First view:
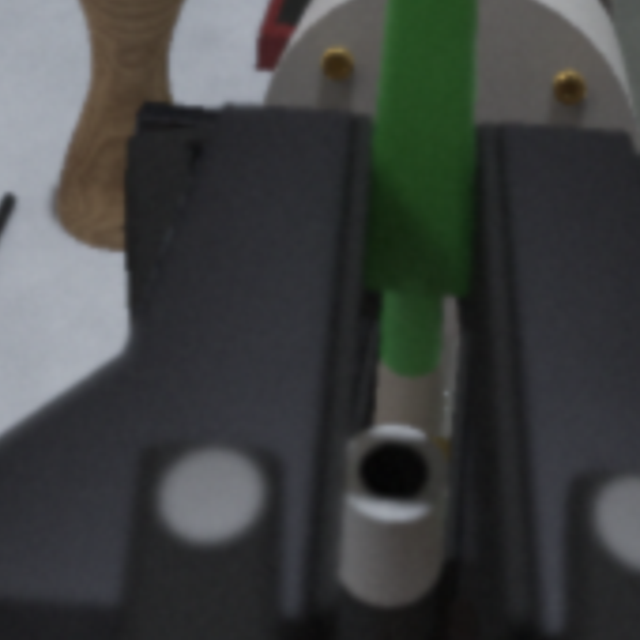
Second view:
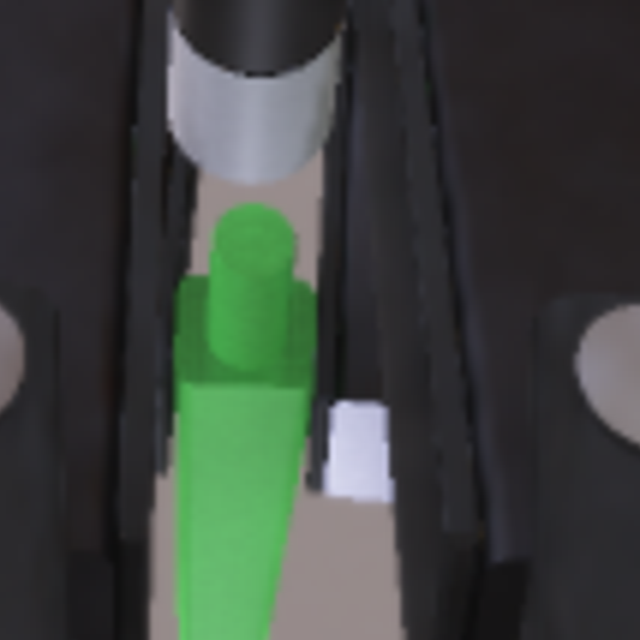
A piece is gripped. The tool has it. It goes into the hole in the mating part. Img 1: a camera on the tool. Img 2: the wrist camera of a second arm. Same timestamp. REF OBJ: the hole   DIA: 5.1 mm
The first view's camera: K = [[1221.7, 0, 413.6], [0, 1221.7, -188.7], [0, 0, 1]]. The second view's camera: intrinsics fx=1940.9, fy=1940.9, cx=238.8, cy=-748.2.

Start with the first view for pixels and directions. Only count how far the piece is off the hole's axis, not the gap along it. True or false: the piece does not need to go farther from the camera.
True
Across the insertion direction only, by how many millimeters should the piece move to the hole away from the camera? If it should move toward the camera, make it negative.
-1.6 mm
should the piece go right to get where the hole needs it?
no
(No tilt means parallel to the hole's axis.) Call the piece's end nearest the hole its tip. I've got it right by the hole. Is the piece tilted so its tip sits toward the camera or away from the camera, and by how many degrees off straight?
Tip toward the camera, 5°
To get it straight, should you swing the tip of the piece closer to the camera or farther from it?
farther
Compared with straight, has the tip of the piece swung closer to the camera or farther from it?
closer
